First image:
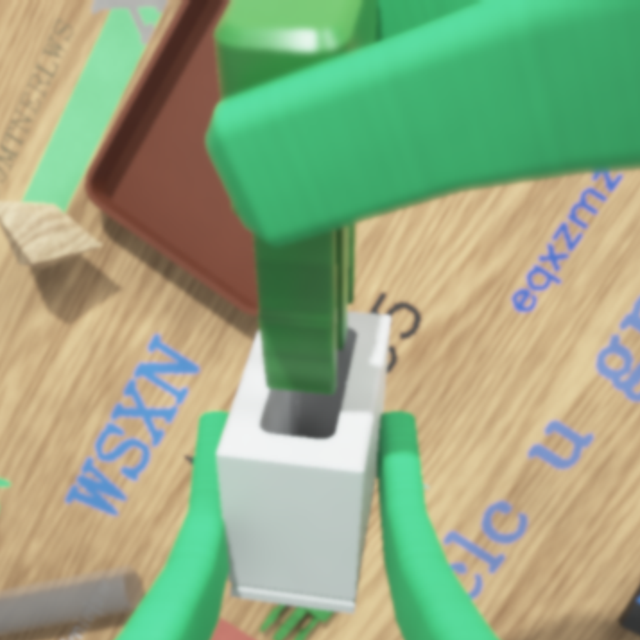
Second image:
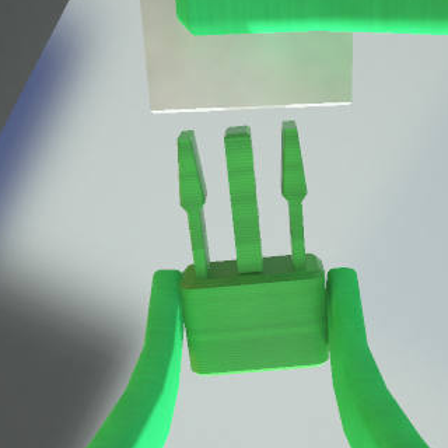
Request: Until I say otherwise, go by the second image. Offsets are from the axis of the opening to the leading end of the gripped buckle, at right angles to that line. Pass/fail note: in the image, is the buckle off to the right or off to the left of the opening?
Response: Off to the left
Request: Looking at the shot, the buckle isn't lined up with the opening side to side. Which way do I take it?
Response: Right
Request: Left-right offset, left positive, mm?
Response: 2.2 mm
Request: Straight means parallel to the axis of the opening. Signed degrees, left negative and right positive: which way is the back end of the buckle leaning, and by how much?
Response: +2.9°
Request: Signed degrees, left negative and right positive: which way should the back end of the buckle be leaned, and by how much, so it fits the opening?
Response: -2.9°
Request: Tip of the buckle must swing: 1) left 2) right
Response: 2
